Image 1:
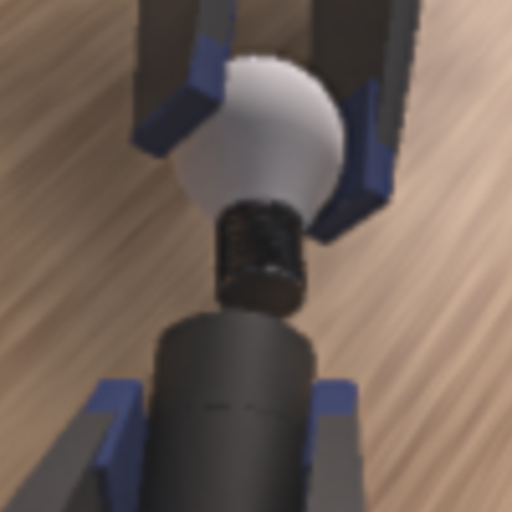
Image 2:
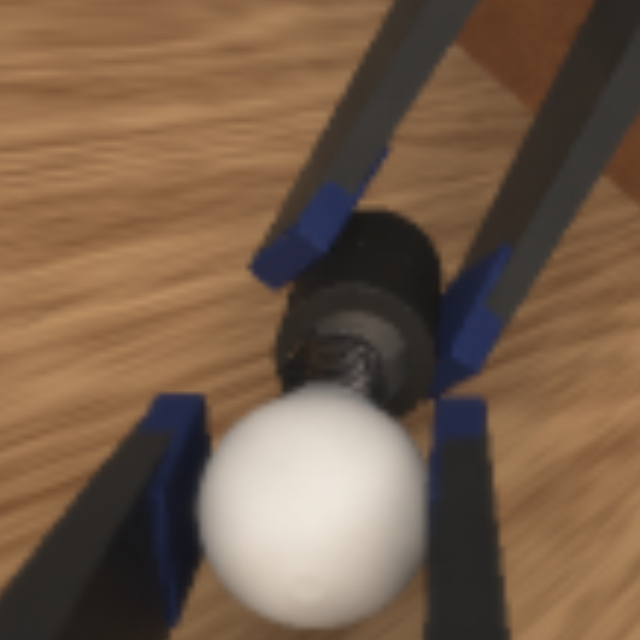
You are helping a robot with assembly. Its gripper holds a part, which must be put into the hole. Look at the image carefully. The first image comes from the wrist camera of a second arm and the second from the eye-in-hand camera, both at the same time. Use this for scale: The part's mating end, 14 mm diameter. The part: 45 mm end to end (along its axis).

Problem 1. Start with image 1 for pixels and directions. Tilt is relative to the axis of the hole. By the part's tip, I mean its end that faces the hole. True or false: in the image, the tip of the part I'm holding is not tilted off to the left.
True

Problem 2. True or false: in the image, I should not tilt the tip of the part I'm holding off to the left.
False

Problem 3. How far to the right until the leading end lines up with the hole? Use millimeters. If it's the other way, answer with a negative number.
-3.0

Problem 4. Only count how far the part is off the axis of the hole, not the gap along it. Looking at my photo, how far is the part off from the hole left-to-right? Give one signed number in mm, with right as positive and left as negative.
+3.0 mm

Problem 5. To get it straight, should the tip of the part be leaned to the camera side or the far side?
Lean it 3.4° to the far side.

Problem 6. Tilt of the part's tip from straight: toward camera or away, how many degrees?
Toward, 3.4°
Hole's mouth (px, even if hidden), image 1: (236, 352)
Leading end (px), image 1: (260, 300)
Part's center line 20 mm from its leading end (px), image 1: (258, 197)
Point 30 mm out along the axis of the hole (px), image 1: (249, 189)
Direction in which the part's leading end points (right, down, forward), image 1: [0.06, 0.85, -0.52]
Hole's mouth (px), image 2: (354, 361)
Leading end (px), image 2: (336, 370)
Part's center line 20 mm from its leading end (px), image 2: (324, 456)
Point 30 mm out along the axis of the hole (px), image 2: (333, 470)
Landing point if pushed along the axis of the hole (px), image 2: (342, 343)
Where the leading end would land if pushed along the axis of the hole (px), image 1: (257, 349)
